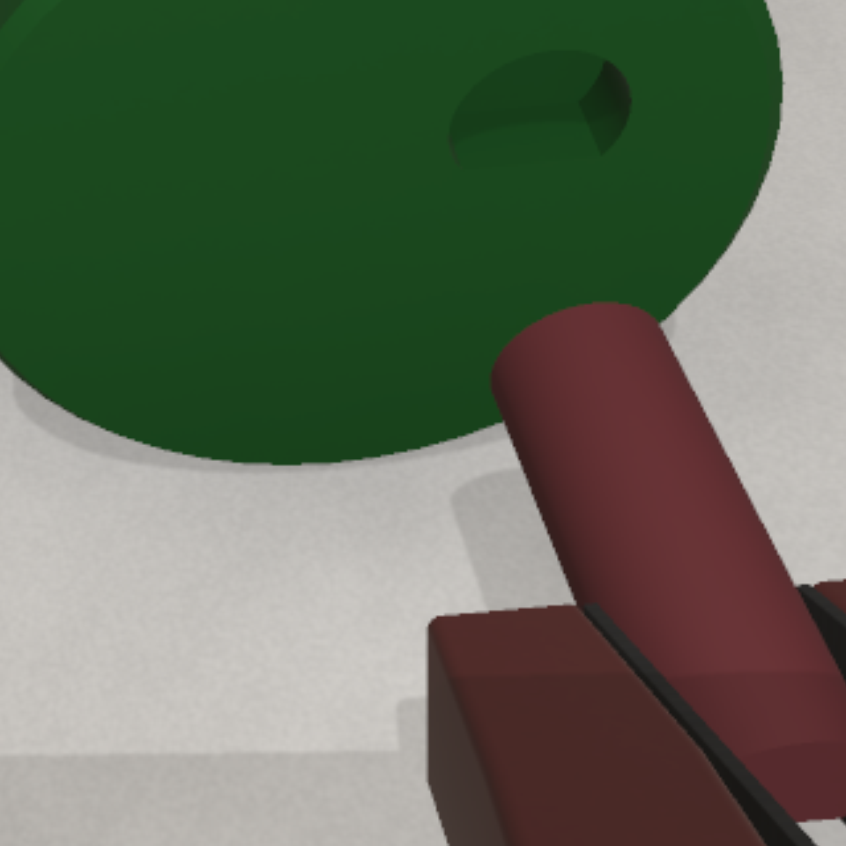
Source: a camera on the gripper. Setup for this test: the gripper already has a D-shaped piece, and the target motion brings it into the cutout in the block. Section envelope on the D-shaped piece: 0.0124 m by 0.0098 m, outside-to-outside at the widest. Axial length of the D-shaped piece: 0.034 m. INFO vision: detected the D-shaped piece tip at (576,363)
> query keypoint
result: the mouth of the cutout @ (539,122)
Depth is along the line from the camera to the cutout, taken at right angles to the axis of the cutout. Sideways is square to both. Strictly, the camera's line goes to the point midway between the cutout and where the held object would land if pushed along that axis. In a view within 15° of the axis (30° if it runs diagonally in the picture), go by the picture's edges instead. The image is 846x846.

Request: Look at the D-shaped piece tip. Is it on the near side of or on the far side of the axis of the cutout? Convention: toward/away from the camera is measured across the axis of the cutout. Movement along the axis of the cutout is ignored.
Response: far side
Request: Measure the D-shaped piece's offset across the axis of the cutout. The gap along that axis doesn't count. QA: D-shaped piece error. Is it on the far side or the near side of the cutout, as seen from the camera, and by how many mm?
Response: Far side, 6.2 mm
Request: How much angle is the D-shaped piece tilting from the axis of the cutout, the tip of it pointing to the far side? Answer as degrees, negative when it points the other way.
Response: 0
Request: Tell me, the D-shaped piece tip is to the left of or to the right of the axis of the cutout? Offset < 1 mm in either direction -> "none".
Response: left
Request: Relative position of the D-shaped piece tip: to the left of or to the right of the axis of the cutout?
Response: left
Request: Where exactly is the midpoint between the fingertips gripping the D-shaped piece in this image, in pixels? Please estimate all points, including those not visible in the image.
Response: (690,681)
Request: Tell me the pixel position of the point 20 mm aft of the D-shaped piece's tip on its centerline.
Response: (679,590)
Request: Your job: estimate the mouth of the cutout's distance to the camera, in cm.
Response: 12.8 cm
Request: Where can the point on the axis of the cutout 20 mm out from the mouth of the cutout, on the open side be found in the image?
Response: (612,308)
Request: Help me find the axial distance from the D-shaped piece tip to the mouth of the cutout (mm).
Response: 18.8
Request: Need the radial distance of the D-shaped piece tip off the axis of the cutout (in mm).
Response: 7.1
